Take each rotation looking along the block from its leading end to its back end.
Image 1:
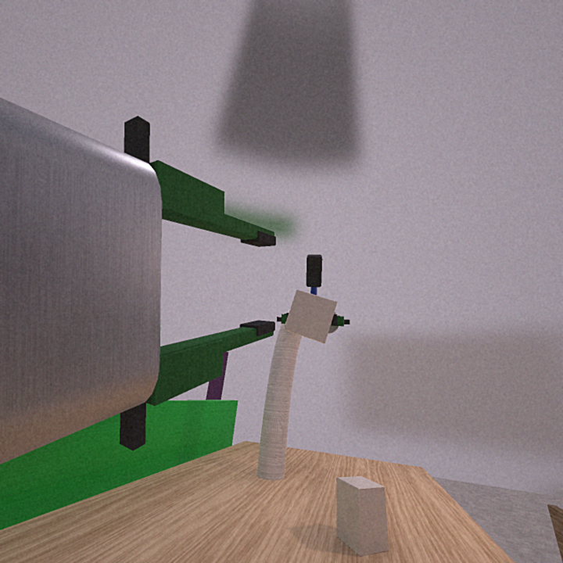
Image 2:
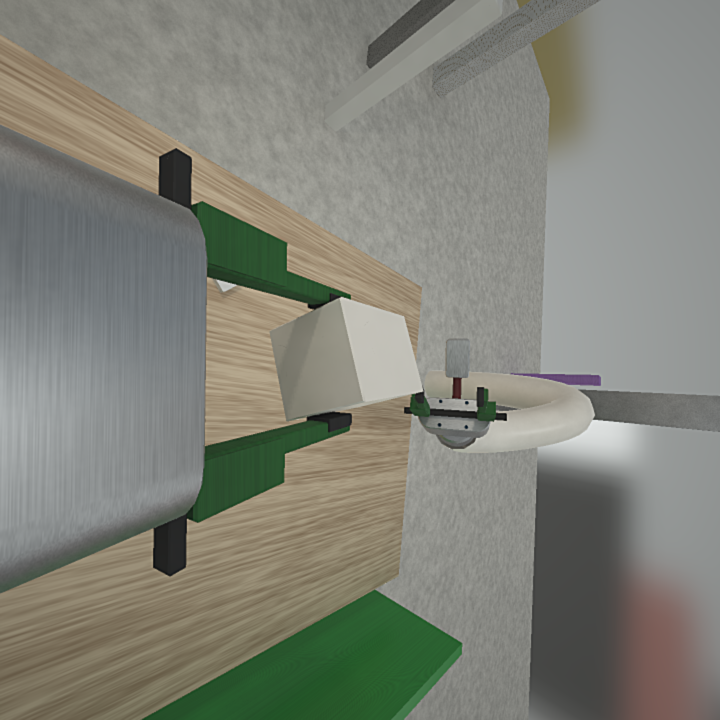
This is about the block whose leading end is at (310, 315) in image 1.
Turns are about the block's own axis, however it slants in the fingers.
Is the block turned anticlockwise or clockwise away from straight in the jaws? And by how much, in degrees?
clockwise, 16.0°
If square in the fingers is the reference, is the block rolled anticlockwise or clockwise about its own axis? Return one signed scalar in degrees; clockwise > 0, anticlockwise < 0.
16.0
